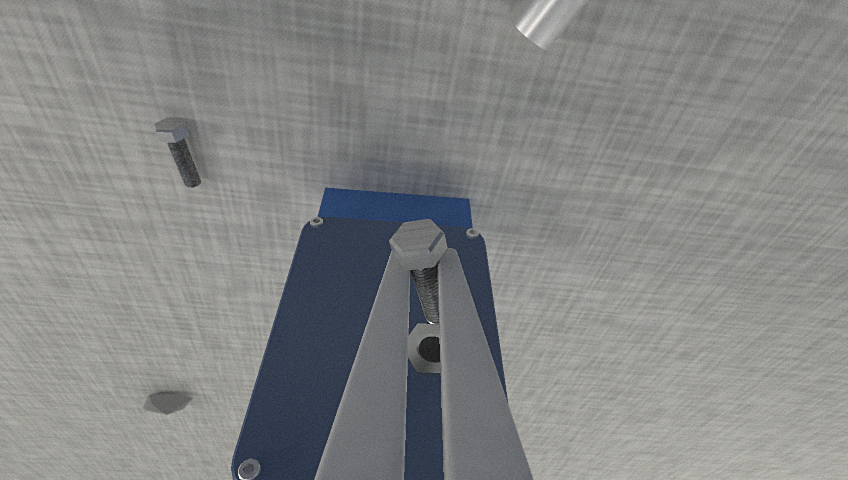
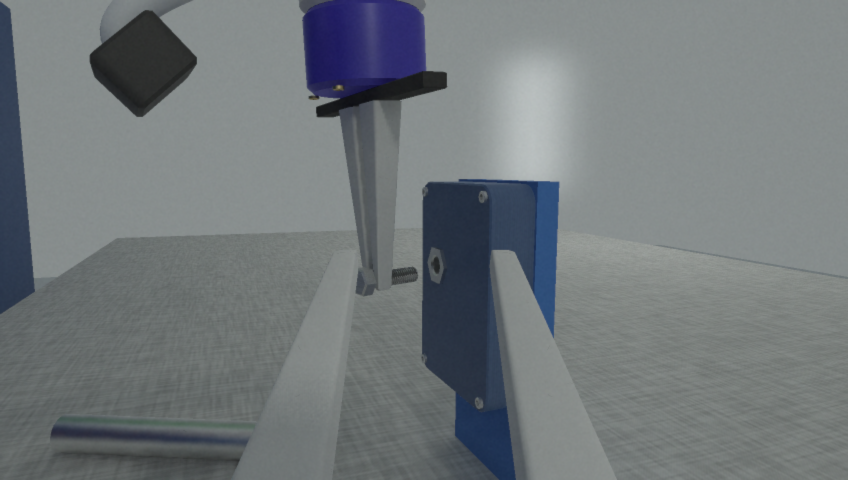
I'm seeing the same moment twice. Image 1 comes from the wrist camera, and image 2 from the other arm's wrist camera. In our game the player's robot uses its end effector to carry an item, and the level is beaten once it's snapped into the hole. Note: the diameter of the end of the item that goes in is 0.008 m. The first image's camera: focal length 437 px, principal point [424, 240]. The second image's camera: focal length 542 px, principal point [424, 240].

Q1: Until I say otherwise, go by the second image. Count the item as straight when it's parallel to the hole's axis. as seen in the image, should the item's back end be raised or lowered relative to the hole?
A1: it should be raised.
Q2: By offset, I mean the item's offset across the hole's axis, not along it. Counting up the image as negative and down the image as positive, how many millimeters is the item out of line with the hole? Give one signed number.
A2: +3.7 mm
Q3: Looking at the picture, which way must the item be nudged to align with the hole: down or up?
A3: Up
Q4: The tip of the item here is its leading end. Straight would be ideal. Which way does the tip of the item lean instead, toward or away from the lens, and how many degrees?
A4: Away from the lens, 16°
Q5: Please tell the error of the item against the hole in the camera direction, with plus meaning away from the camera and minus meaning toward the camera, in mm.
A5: +0.8 mm
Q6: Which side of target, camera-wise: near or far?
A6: Far.
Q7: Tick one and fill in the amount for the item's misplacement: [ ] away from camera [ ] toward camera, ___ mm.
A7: Away from camera, 0.8 mm
